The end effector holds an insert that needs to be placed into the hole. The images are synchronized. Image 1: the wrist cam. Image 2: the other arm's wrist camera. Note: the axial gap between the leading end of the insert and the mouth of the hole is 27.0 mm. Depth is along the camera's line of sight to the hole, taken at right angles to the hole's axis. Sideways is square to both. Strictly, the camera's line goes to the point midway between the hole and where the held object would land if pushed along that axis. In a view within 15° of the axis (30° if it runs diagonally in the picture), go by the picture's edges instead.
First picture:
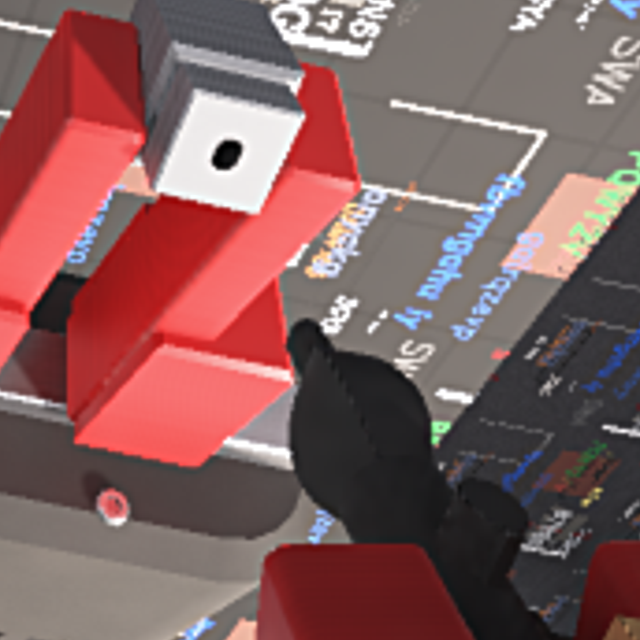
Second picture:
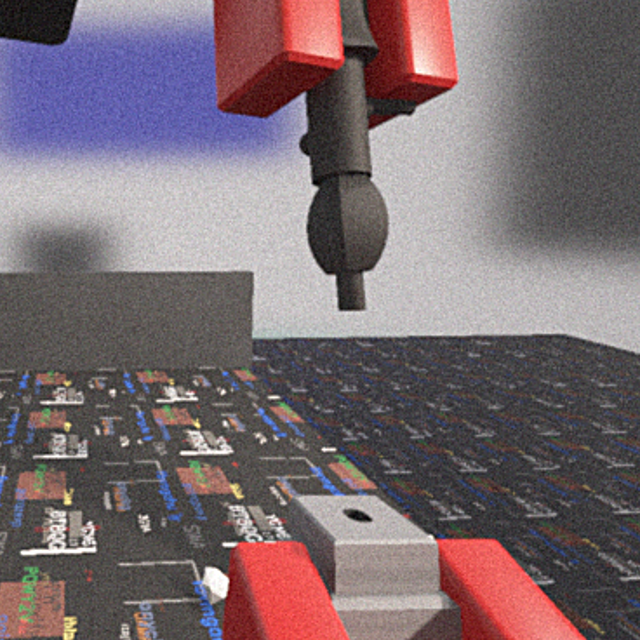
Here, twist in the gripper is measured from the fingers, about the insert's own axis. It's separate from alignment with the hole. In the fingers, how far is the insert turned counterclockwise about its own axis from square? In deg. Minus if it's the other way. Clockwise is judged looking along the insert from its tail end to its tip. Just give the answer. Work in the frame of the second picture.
-13
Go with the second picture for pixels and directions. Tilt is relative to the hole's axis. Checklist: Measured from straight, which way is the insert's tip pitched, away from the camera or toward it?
The tip is pitched 6° toward the camera.
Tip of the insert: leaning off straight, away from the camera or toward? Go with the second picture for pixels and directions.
Toward
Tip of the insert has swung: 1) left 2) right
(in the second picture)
2
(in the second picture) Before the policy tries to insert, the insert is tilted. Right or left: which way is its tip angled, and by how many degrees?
Right, 3 degrees
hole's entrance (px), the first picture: x=227, y=154
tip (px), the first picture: x=303, y=337
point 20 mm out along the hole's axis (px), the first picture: x=280, y=282
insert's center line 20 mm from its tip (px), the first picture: x=404, y=519
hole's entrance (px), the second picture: x=357, y=515
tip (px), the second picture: x=352, y=310
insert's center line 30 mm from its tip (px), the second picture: x=334, y=102
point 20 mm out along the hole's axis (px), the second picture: x=353, y=362
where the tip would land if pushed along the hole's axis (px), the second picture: x=356, y=515
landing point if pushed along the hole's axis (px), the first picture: x=227, y=154
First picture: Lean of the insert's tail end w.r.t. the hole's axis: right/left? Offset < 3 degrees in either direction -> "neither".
right
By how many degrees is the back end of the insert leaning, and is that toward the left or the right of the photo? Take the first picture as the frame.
5°, toward the right.
